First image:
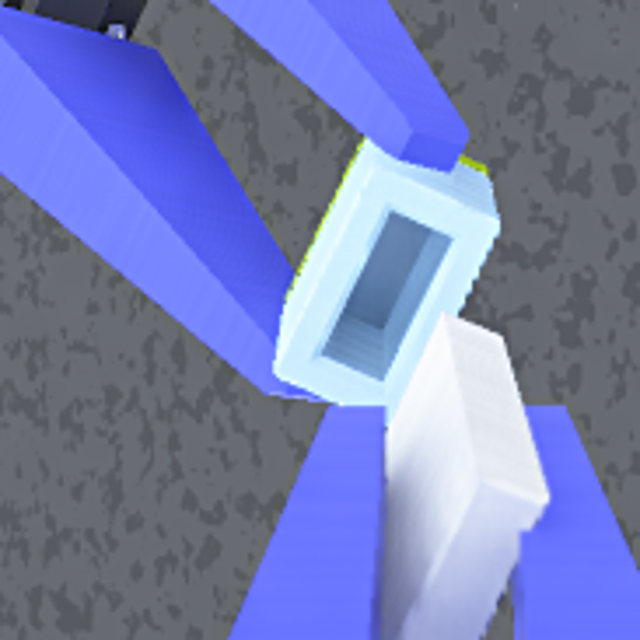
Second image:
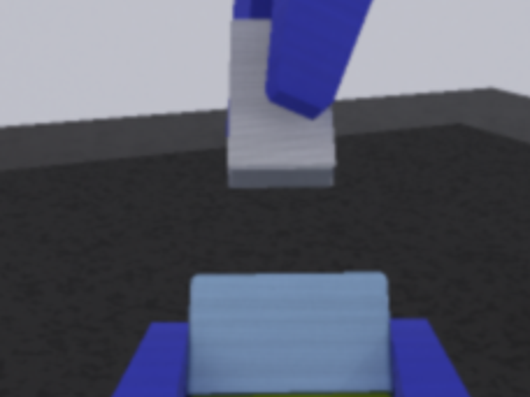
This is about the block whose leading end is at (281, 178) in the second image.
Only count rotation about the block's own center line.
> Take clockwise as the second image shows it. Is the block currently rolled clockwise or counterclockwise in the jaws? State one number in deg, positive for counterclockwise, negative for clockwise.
25
